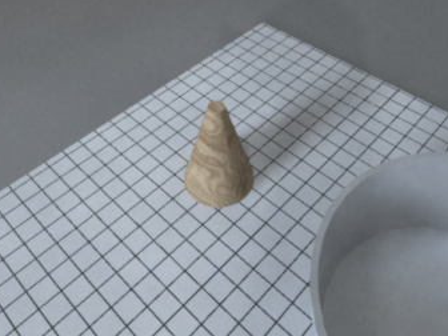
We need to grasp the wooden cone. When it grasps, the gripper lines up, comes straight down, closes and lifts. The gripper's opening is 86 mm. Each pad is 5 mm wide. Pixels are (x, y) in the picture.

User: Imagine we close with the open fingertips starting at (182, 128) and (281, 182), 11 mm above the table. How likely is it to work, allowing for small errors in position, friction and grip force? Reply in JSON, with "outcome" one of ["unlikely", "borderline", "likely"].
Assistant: {"outcome": "borderline"}
